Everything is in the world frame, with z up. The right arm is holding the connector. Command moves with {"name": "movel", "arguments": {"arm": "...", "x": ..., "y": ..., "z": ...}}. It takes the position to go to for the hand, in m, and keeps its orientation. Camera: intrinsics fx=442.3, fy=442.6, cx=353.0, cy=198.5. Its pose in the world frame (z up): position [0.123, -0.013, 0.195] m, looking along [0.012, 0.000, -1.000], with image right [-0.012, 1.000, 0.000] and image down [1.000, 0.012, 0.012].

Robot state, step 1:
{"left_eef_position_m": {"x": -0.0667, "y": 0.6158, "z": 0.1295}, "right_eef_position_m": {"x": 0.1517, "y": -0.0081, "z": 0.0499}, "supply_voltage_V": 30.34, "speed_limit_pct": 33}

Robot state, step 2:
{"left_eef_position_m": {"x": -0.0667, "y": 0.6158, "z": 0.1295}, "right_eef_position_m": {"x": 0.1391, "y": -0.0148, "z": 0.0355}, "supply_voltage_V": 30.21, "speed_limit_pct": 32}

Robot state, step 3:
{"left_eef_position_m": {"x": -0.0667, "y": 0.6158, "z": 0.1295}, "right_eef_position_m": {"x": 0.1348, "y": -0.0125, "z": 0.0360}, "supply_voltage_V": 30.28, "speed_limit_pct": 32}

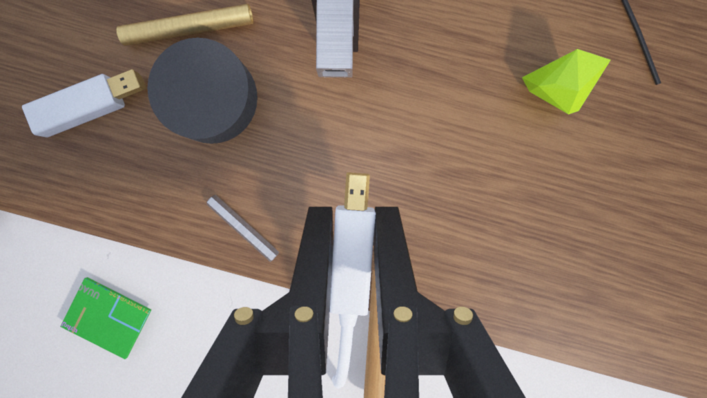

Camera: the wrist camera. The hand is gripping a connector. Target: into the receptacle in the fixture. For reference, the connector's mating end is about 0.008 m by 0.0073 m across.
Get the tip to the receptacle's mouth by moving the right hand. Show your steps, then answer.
Now at {"x": 0.1348, "y": -0.0125, "z": 0.0360}
Move by {"x": -0.0323, "y": -0.0080, "z": 0.0067}
x: 0.1348 - 0.0323 = 0.1025
y: -0.0125 - 0.0080 = -0.0205
z: 0.0360 + 0.0067 = 0.0427
So: {"name": "movel", "arguments": {"arm": "right", "x": 0.1025, "y": -0.0205, "z": 0.0427}}
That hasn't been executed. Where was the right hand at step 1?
{"x": 0.1517, "y": -0.0081, "z": 0.0499}
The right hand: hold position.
{"name": "movel", "arguments": {"arm": "right", "x": 0.1348, "y": -0.0125, "z": 0.0360}}
